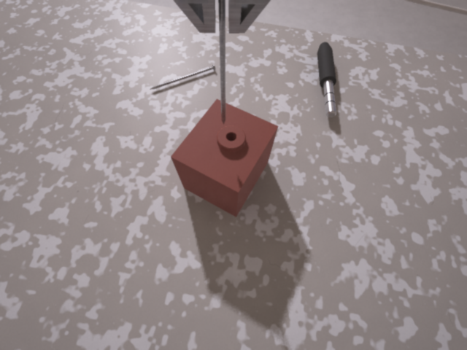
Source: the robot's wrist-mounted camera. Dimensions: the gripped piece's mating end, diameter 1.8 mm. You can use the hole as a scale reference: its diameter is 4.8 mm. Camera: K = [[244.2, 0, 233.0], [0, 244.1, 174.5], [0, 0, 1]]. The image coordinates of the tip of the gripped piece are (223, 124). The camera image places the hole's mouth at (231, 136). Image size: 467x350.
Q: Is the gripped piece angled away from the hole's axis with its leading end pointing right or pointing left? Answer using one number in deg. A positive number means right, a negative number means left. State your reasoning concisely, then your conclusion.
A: Leading end at (223, 124)
30 mm back along its center line: (222, 61)
If it were straight, that would be at (221, 63)
The difference has a component of 1.2 px right
At about 3.16 px/mm, that's 1.2 / 3.16 = 0.4 mm
Its tail end leans asin(0.4 / 30) = 1° that way, so its leading end points left
=> -1

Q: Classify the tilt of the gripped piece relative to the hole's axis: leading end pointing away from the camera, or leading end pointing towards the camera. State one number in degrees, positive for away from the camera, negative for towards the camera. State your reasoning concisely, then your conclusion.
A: Leading end at (223, 124)
30 mm back along its center line: (222, 61)
If it were straight, that would be at (221, 63)
The difference has a component of 2.5 px away from the camera
At about 2.17 px/mm, that's 2.5 / 2.17 = 1.2 mm
Its tail end leans asin(1.2 / 30) = 2° that way, so its leading end points towards the camera
=> -2

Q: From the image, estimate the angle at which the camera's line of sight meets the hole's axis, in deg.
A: 36°

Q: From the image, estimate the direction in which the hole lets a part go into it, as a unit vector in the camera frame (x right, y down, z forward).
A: [-0.01, 0.45, 0.89]

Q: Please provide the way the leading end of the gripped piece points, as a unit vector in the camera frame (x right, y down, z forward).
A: [-0.03, 0.48, 0.88]

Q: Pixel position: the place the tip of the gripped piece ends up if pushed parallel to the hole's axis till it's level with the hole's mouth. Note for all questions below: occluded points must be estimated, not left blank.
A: (224, 136)
